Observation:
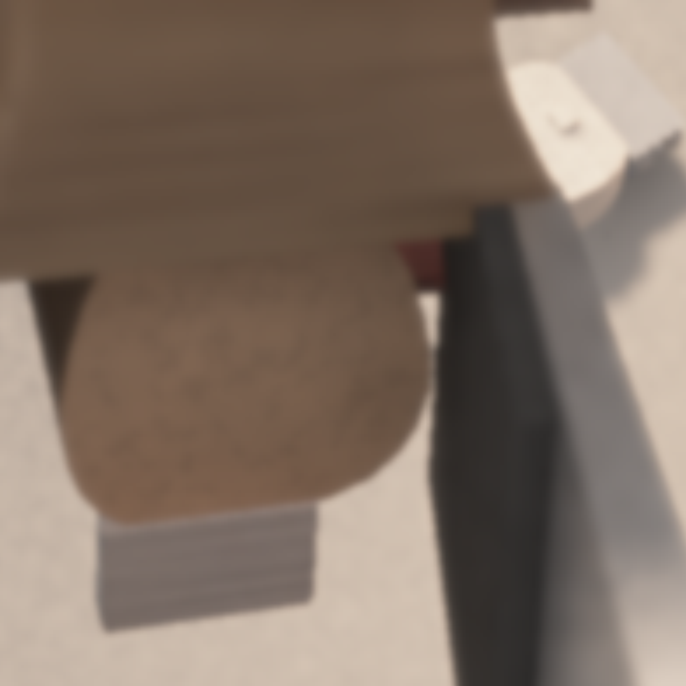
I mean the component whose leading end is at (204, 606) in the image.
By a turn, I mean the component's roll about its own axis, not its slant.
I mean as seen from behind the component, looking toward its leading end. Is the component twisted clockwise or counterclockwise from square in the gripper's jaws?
counterclockwise

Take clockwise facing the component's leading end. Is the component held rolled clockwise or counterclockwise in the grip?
clockwise

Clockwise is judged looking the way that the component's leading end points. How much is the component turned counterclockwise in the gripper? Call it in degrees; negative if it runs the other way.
14
